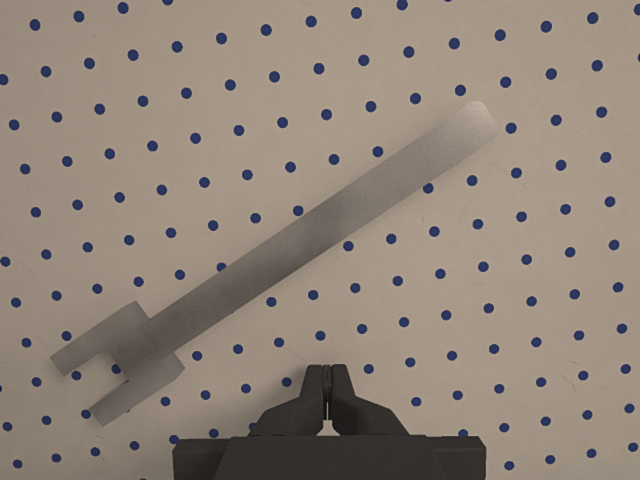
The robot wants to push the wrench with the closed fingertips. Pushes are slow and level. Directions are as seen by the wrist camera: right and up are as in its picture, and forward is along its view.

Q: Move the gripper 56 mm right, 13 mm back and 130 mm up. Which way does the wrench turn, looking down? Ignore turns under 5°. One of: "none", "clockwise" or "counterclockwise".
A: counterclockwise

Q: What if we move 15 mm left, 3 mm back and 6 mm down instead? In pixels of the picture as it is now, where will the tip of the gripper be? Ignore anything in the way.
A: (292, 396)

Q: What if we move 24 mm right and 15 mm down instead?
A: (381, 413)

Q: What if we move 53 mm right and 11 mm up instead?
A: (448, 355)

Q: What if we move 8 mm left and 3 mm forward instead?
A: (309, 377)

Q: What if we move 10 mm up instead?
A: (327, 356)
